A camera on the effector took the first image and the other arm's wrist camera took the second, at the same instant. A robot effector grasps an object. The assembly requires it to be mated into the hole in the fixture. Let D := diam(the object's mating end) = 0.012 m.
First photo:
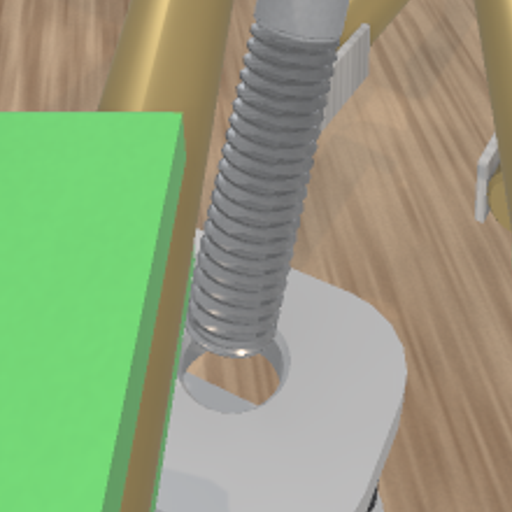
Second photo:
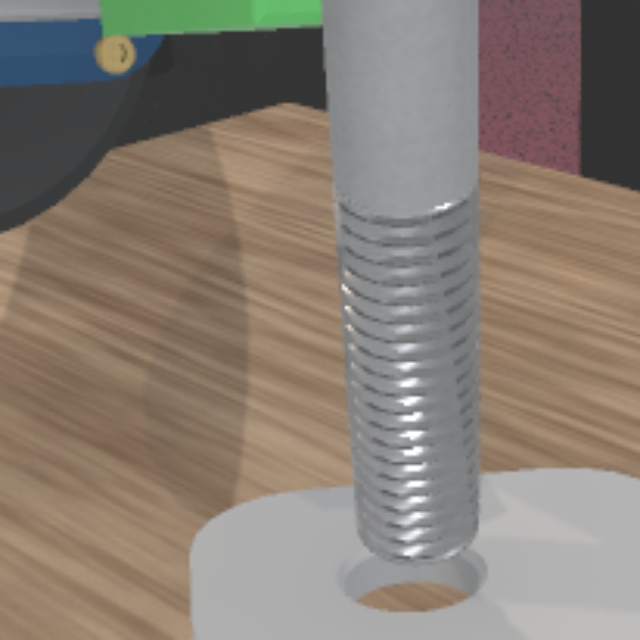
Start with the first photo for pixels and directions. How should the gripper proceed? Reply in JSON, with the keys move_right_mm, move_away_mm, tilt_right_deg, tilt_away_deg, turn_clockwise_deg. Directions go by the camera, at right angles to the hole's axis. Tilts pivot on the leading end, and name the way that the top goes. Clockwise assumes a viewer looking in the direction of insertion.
{"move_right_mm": 1.0, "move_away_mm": 0.2, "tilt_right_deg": -8, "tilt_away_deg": -14, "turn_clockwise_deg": 0}
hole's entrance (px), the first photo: (233, 359)
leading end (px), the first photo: (228, 328)
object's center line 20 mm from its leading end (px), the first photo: (264, 168)
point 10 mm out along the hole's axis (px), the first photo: (240, 291)
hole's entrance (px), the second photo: (412, 573)
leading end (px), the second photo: (418, 524)
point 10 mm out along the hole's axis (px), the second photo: (408, 478)
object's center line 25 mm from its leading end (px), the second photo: (410, 311)
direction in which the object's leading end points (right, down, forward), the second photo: [0.04, 0.74, 0.68]
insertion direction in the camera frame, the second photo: [0.04, 0.89, 0.45]
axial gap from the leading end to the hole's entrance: 4.8 mm
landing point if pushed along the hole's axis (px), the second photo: (419, 569)
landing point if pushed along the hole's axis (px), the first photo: (225, 360)
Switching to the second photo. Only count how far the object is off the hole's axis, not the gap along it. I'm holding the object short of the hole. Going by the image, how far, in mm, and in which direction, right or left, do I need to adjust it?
0.7 mm, left
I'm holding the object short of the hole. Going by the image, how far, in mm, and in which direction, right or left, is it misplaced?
0.7 mm, right
